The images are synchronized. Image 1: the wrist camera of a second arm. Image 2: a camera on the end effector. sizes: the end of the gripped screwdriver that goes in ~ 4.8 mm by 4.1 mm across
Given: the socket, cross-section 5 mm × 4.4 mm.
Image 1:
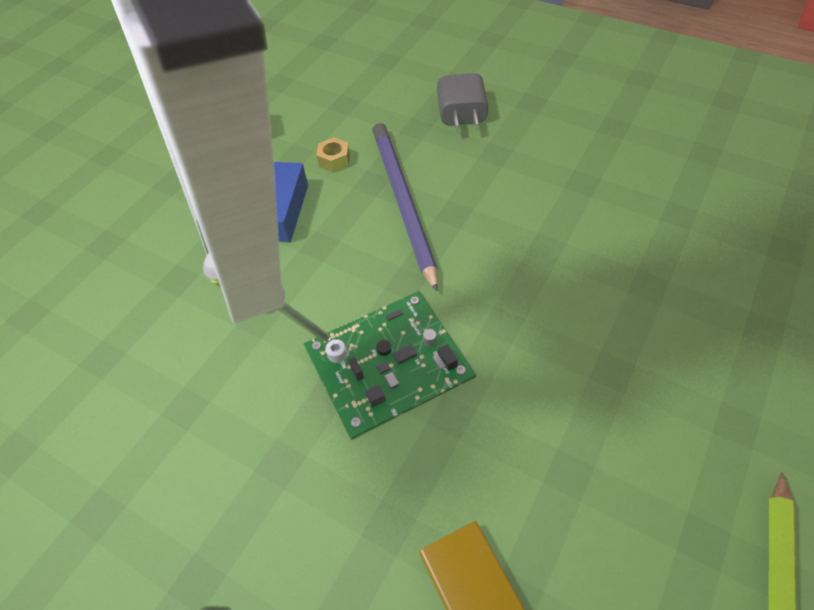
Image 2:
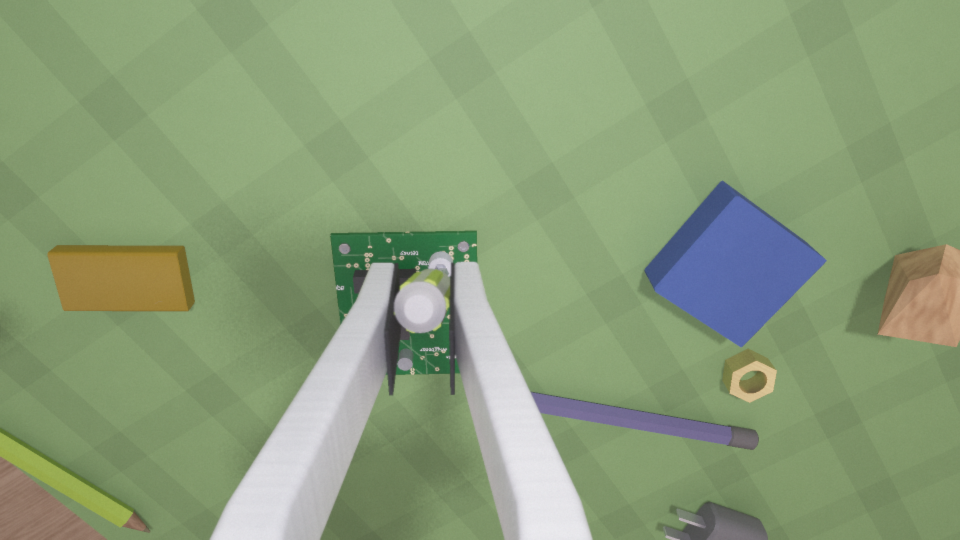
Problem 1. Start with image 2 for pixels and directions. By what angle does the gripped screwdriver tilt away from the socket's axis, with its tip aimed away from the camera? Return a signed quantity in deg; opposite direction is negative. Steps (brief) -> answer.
If it were straight, the gripped screwdriver would be seen about 26° from end-on
It's seen about 7° from end-on
Its back end leans 26 - 7 = 19° towards the camera, so its tip points away from the camera
Answer: +19
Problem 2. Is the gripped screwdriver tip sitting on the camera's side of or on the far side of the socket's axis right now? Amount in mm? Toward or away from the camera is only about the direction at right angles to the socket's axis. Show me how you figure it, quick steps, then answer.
Image 2: tip at (443,273), socket at (440,269)
Image 1: tip at (325,337), socket at (335,347)
Let g be the gap along the axis, d the offset away from image 2's camera, and s the offset to the right in image 2
s ≈ 1.1 mm
In image 2 it looks 1.4 mm out along the axis: 0.44 g + 0.9 d = 1.4
In image 1 it looks 5.9 mm out along the axis: 0.53 g + 0.08 d + 0.84 s = 5.9
Solving: g = 9.9 mm, d = -3.3 mm
Answer: 3.3 mm to the camera's side
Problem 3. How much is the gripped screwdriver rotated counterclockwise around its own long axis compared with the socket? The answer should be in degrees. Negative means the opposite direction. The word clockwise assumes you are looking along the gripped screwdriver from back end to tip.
-1
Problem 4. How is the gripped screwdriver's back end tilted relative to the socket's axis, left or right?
left
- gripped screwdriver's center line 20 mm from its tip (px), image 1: (305,323)
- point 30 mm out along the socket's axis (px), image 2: (438,305)
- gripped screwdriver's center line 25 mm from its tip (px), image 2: (438,280)
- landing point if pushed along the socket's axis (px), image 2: (443,262)
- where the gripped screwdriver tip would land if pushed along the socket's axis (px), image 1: (328,347)
